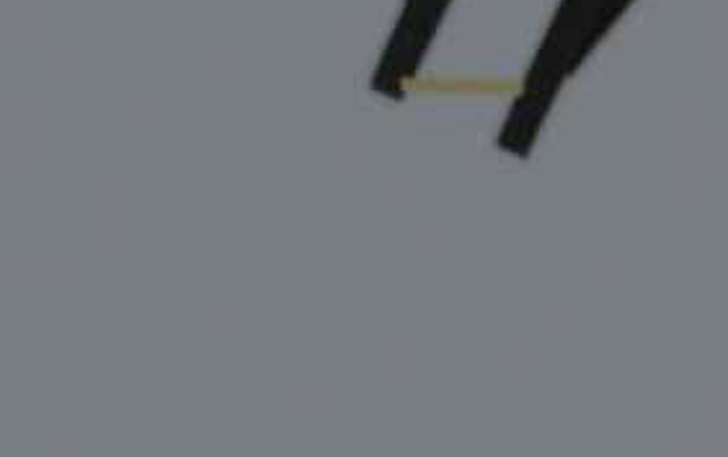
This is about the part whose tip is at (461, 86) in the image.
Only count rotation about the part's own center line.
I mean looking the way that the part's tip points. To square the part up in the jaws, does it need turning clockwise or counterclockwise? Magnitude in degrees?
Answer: counterclockwise, 22 deg

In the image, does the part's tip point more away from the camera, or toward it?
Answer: toward

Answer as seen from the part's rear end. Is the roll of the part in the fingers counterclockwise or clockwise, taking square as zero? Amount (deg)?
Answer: clockwise, 22 deg

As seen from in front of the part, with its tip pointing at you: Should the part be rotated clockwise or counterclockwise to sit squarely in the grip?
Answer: clockwise

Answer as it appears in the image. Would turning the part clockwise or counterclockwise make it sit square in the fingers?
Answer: clockwise
